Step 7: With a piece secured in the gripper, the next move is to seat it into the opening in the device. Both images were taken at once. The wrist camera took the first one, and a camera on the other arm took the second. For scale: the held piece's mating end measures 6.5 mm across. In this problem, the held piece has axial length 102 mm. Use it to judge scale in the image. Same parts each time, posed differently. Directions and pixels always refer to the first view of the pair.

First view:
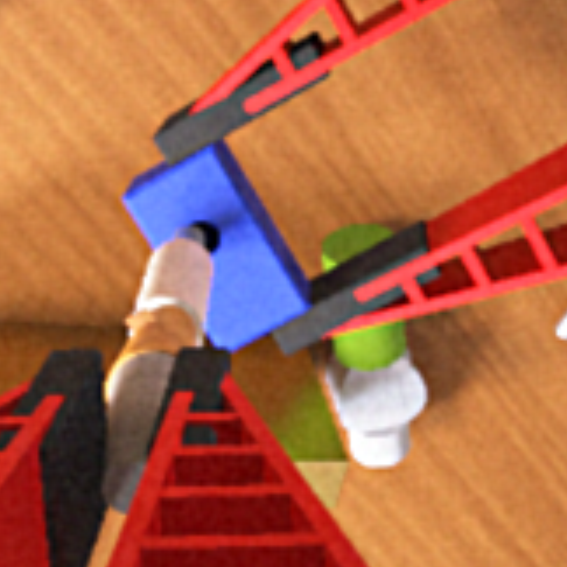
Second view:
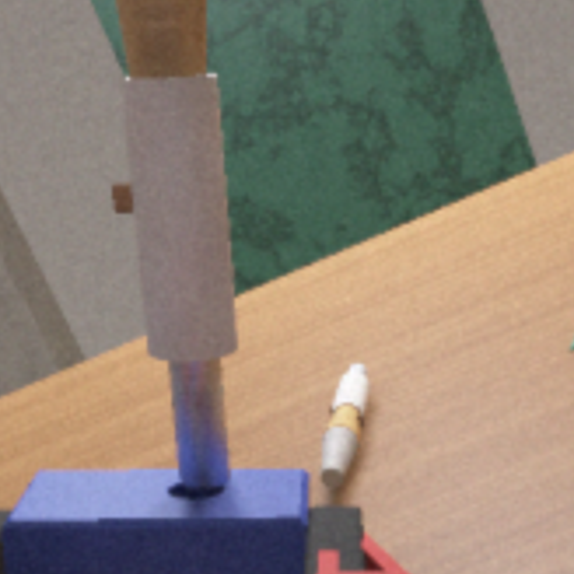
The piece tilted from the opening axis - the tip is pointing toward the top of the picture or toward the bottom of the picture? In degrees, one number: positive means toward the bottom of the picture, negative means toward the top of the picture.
-2.3
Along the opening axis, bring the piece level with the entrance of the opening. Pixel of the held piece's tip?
[187, 241]
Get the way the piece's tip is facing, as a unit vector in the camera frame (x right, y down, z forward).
[-0.04, -0.37, 0.93]

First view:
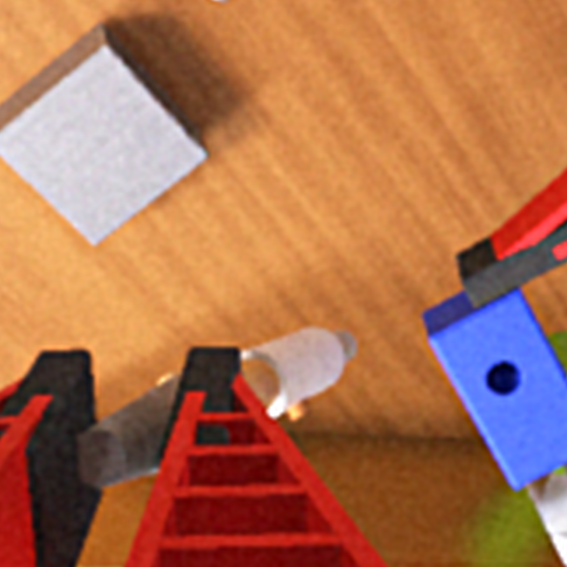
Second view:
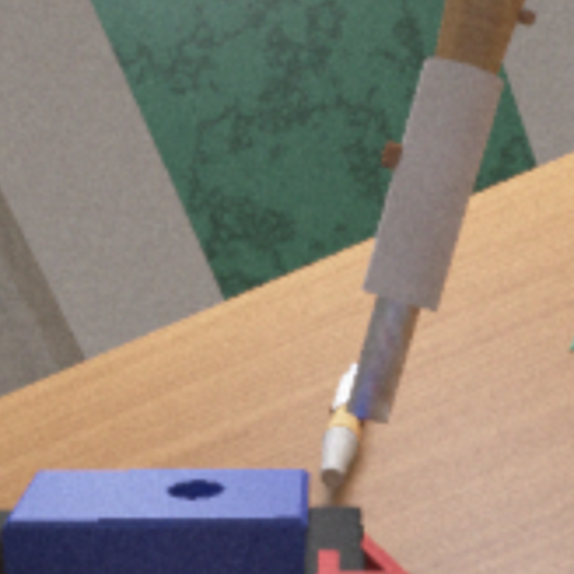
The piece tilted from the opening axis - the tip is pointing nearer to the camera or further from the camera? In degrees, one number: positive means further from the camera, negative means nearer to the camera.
13.6
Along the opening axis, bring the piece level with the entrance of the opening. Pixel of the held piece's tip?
[340, 343]
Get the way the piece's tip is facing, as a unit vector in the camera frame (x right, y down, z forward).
[0.28, -0.15, 0.95]

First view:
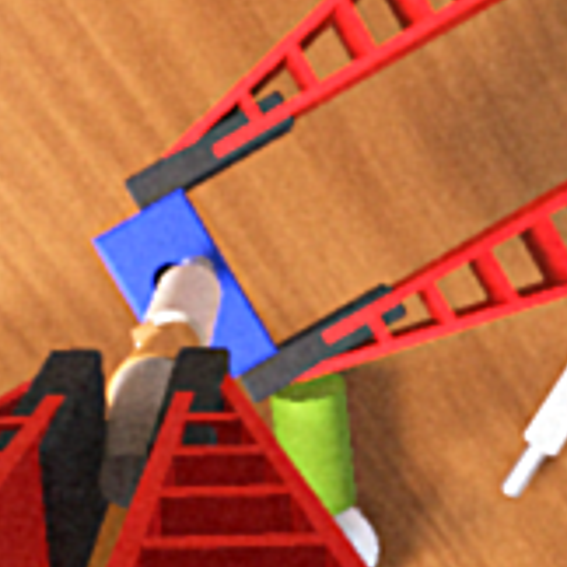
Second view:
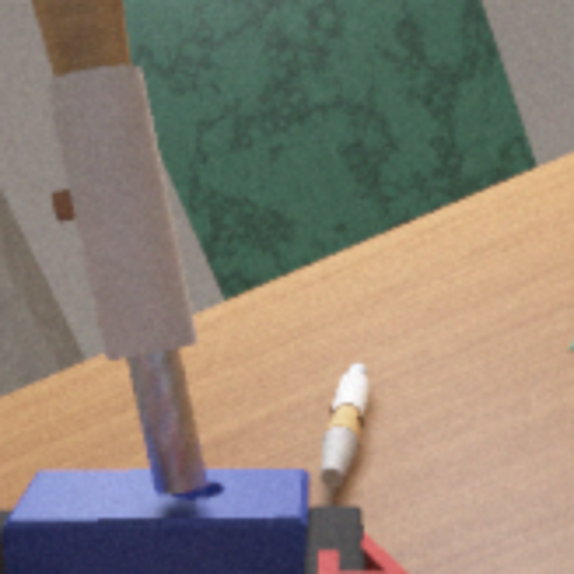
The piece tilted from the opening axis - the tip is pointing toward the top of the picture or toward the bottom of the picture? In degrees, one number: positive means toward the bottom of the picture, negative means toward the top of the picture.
-14.7
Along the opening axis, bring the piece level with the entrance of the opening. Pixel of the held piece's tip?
[197, 271]
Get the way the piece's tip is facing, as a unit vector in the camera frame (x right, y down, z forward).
[-0.02, -0.31, 0.95]
